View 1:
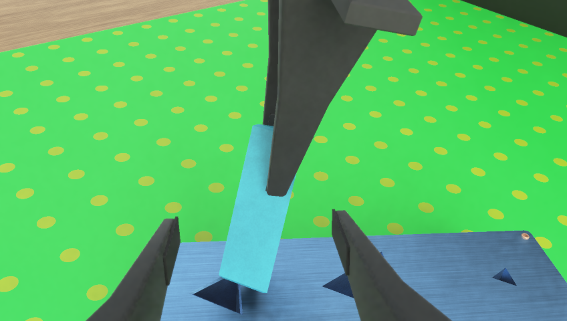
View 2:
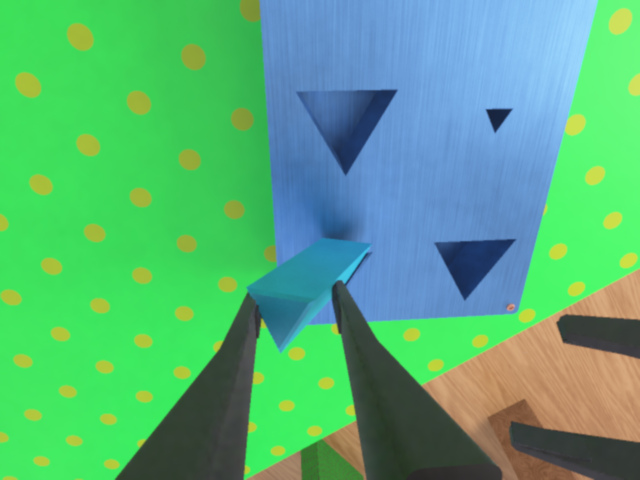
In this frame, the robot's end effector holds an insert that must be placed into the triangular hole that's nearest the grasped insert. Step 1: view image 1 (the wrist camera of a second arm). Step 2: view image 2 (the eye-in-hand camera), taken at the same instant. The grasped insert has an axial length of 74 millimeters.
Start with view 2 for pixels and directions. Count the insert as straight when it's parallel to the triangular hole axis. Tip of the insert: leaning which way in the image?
Right
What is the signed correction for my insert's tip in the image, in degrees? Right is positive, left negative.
-20.7°
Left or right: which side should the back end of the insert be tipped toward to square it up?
Right
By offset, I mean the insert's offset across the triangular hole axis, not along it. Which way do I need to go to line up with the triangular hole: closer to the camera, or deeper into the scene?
Deeper into the scene.
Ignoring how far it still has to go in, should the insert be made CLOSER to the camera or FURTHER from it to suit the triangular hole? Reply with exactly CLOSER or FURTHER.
FURTHER
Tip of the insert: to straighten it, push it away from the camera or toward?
Toward
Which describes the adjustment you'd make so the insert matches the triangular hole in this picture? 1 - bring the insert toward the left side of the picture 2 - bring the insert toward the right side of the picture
1
